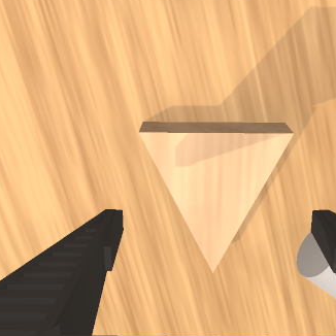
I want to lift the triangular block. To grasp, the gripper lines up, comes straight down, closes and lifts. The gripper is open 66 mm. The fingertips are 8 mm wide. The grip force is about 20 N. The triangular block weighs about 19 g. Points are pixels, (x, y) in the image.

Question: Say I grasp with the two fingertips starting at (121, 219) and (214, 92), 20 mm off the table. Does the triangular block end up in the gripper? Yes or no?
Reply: No
